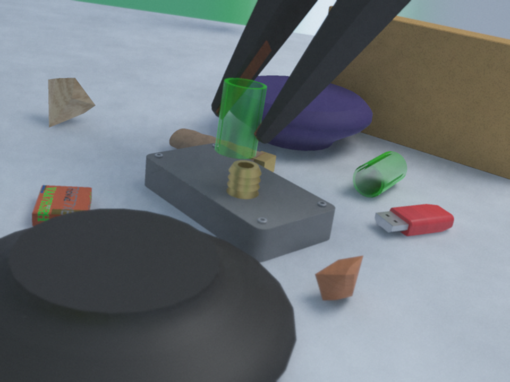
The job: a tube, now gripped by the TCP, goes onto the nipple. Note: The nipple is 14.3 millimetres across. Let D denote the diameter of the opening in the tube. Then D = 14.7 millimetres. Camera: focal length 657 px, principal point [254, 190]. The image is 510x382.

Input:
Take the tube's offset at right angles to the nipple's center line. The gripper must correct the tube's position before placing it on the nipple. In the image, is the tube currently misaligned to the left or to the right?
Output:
To the left
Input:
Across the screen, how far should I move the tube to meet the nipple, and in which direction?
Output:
5 mm to the right
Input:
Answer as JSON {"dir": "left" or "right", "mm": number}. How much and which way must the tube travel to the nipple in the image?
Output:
{"dir": "right", "mm": 5}
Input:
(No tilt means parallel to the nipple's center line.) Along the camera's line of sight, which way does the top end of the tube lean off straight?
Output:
Away from the camera
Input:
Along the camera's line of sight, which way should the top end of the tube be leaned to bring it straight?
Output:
Toward the camera
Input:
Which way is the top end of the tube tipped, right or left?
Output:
It's tipped right.
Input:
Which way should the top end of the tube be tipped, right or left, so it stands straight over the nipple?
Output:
It should be tipped left.
